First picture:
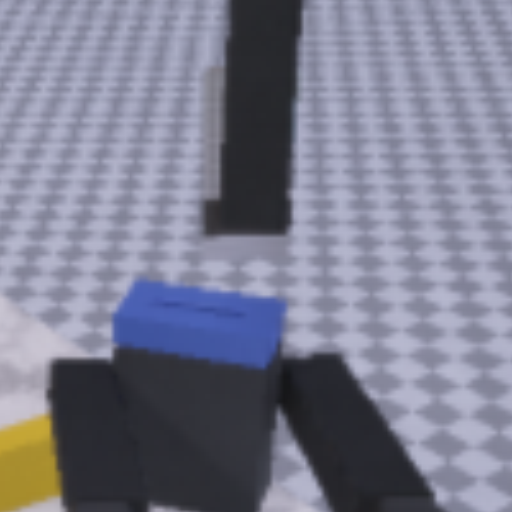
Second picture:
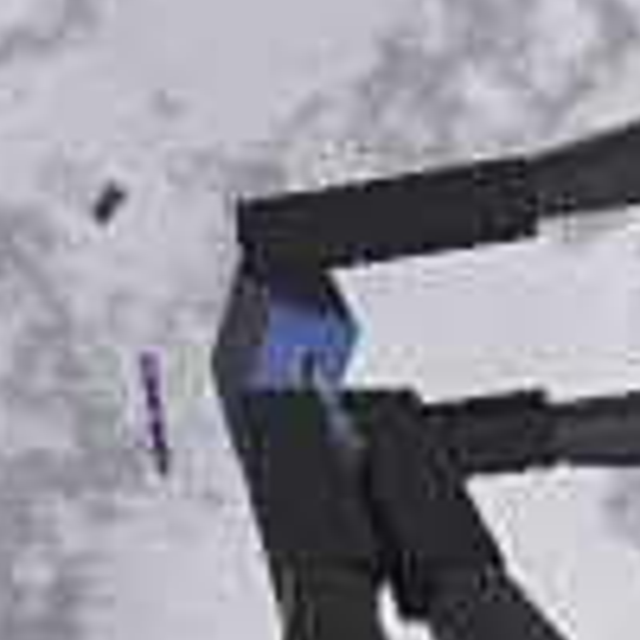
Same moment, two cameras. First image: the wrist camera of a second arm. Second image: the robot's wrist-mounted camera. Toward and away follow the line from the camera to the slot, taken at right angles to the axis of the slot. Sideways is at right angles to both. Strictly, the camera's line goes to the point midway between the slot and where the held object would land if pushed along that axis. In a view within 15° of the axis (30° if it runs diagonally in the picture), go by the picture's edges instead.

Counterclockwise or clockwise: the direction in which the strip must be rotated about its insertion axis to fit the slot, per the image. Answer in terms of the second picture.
clockwise
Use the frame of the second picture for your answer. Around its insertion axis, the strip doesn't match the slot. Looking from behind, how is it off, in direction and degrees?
Counter-clockwise by 16°
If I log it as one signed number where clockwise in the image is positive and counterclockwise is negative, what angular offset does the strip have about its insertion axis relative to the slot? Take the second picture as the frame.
-16°
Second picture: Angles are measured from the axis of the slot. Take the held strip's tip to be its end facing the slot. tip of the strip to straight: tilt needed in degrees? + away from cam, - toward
+4°
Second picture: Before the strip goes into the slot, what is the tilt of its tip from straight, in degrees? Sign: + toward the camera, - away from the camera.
+4°
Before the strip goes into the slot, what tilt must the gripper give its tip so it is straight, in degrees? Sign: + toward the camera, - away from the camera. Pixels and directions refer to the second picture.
-4°
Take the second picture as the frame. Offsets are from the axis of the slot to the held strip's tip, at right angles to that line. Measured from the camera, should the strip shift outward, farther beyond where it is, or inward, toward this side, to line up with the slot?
Outward
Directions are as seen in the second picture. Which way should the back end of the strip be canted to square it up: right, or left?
It should be canted left.
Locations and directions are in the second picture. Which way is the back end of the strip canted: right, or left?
It's canted right.
